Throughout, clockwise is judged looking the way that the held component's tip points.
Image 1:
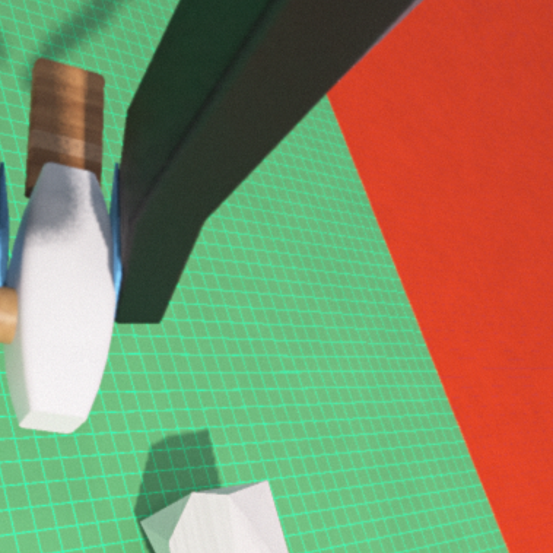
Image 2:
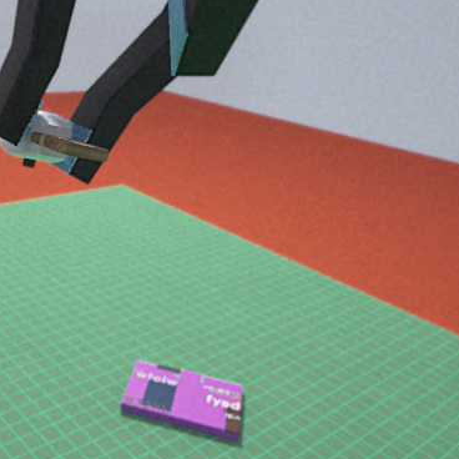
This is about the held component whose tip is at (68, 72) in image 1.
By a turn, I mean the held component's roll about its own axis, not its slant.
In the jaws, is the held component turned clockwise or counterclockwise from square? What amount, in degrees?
clockwise, 16.9°
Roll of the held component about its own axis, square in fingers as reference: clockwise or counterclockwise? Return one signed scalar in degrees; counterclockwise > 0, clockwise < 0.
-16.9
